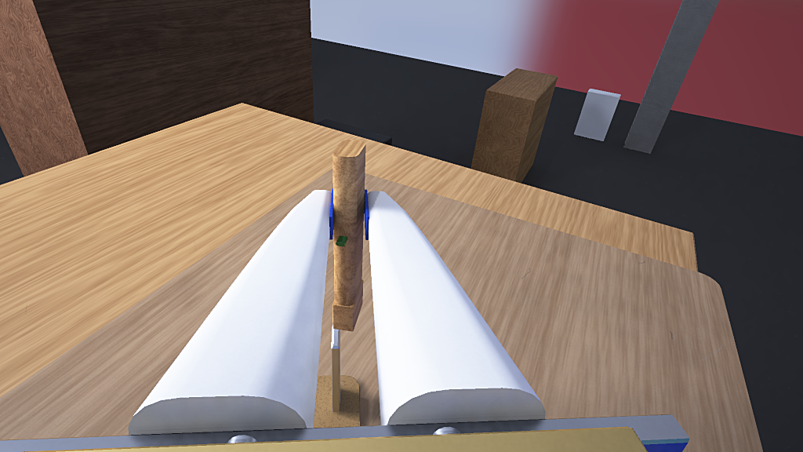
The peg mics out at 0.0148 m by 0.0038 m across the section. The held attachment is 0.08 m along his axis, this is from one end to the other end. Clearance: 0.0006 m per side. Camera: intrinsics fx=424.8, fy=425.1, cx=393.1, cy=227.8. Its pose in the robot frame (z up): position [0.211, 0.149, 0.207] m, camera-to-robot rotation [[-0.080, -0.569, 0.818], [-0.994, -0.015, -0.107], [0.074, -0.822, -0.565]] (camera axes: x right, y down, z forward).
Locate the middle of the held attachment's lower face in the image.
(348, 315)

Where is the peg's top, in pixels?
(335, 334)

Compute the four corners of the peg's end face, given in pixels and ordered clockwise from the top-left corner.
(334, 323), (338, 323), (338, 345), (332, 345)

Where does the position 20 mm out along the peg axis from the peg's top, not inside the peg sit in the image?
(335, 303)

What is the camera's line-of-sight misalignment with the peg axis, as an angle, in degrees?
41.4

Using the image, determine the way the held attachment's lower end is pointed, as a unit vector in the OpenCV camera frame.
[-0.06, 0.87, 0.49]

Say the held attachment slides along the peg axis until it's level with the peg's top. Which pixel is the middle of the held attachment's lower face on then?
(348, 329)

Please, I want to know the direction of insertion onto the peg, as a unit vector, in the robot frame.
[0.00, 0.00, -1.00]

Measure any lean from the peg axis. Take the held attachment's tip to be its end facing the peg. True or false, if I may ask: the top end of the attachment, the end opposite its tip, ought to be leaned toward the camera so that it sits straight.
True

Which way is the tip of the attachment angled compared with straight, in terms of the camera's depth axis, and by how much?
Toward the camera, 5.2°

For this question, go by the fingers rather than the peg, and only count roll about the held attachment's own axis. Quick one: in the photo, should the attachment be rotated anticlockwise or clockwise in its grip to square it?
It should be rotated anticlockwise in its grip.

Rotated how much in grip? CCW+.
-13.3°

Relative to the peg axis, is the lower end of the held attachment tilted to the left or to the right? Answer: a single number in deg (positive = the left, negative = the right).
-0.3

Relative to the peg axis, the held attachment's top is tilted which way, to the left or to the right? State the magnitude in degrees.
0.3° left

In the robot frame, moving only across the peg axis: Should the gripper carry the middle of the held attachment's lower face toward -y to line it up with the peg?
no

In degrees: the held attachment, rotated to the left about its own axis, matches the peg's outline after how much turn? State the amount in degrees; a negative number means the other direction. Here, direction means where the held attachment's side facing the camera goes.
-13.3

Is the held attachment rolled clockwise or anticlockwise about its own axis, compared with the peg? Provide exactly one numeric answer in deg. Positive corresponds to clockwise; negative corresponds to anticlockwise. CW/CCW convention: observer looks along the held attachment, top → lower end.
+13.3

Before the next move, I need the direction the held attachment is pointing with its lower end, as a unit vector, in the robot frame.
[-0.09, -0.01, -1.00]

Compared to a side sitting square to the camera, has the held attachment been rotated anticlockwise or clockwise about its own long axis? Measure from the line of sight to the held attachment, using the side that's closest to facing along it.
clockwise

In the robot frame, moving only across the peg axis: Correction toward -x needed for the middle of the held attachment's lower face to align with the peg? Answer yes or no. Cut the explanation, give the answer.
yes
